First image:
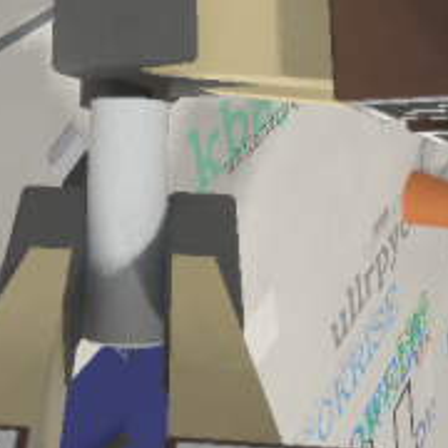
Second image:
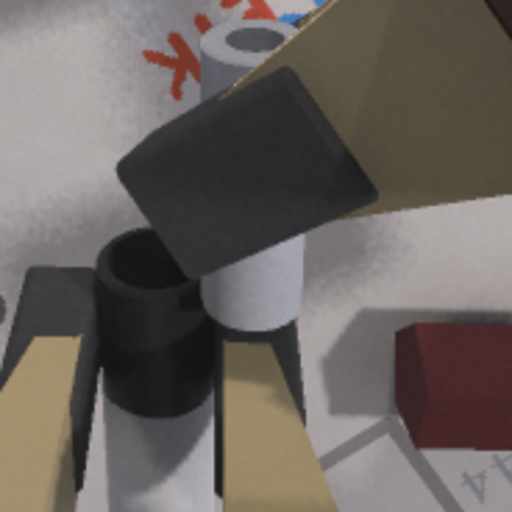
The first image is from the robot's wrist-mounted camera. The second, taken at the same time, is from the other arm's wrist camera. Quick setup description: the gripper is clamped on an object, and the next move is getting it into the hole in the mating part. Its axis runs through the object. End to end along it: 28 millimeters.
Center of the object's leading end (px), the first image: x=129, y=102
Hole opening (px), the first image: x=124, y=109
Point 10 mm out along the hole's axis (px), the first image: x=121, y=184
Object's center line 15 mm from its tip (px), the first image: x=126, y=227
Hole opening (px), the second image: x=155, y=258
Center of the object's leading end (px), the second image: x=251, y=297
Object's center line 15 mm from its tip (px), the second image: x=253, y=165
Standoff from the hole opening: 0.2 mm
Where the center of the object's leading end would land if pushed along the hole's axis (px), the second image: x=251, y=299
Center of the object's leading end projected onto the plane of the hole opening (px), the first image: x=129, y=100
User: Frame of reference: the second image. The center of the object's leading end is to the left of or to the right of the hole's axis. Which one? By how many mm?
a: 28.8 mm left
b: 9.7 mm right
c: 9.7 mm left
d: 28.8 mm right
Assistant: b
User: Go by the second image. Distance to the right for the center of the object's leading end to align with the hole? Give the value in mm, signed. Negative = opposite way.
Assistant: -9.7
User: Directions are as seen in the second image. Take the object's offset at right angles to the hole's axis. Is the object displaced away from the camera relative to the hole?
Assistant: No
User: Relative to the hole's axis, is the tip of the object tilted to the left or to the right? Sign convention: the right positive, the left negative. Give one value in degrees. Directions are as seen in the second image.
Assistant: 0
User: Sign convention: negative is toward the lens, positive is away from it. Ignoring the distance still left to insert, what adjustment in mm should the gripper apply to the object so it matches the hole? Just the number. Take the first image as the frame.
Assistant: 11.6
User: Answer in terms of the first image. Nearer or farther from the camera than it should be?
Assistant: nearer
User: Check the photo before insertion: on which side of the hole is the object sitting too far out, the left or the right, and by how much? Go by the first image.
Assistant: The right, 0.6 mm
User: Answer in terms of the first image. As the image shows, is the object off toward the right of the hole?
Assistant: Yes
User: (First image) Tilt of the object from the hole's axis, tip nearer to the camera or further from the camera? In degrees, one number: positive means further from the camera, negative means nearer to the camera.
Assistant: 0
